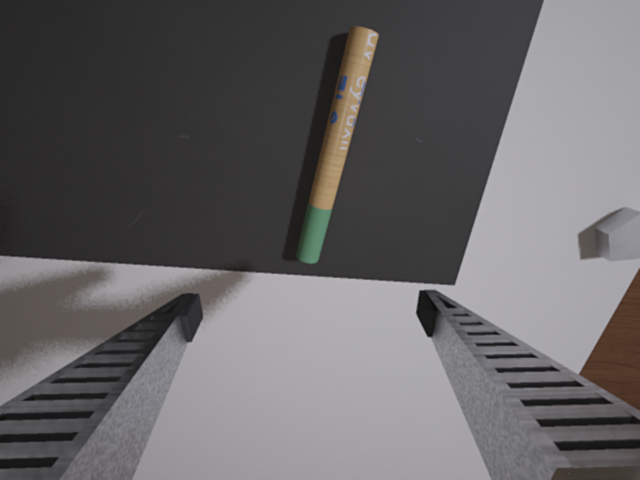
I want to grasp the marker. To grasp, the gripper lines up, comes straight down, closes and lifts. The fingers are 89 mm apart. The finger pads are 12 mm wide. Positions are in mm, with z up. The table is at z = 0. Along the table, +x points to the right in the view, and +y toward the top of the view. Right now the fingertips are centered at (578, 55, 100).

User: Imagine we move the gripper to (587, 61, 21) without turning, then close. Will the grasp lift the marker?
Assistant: No

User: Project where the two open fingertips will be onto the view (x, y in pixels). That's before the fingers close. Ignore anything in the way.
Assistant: (252, 221) and (393, 220)

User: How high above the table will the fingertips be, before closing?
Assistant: 21 mm
